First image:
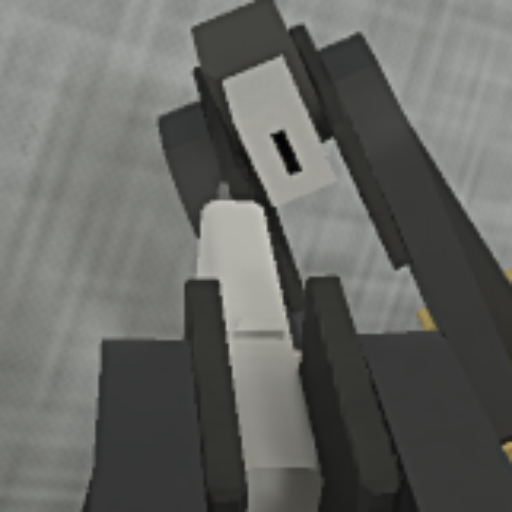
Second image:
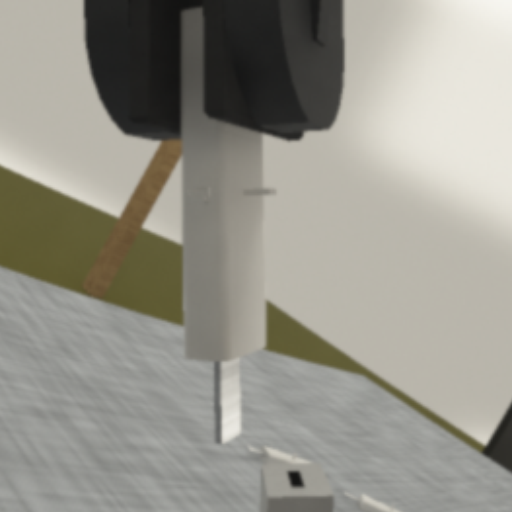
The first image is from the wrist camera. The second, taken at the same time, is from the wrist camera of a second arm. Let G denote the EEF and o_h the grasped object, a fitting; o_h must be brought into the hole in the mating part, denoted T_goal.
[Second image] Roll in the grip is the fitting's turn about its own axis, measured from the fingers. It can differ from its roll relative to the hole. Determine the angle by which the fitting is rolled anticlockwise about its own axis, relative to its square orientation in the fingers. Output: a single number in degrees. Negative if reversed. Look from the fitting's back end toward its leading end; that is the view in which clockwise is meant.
-3
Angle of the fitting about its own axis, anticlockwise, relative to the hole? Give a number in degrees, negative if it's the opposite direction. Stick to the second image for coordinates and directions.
-27
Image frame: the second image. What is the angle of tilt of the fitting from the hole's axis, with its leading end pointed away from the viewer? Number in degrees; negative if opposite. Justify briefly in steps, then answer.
If it were straight, the fitting would be seen about 73° from end-on
It's seen about 73° from end-on
Its back end leans 73 - 73 = 0°
Answer: 0
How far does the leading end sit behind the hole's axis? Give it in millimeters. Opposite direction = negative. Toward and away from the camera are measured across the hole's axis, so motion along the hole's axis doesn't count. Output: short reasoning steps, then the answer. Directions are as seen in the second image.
The second image: leading end at (228, 438), hole at (295, 479)
The first image: leading end at (221, 203), hole at (286, 152)
Let g be the gap along the axis, d the offset away from the second image's camera, and s the offset to the right in the second image
s ≈ -6.8 mm
In the second image it looks 3.8 mm out along the axis: 0.94 g + 0.35 d + 0.02 s = 3.8
In the first image it looks 2.3 mm out along the axis: 0.47 g - 0.88 d = 2.3
Solving: g = 4.3 mm, d = -0.3 mm
Answer: -0.3
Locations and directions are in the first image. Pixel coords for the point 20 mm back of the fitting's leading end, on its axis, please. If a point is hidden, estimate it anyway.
(240, 330)
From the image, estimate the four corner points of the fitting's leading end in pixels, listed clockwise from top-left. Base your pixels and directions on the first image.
(218, 182), (227, 182), (223, 223), (215, 223)
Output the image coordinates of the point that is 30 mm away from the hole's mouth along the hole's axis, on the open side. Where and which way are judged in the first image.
(355, 338)
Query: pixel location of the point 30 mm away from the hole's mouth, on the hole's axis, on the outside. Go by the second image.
(303, 181)
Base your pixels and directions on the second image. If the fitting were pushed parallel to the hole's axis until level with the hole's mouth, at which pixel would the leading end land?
(227, 478)
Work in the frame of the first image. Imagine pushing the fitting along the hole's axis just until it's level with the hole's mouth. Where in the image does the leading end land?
(216, 180)
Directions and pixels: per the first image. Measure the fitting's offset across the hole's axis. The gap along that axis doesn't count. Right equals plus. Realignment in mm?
6.8 mm
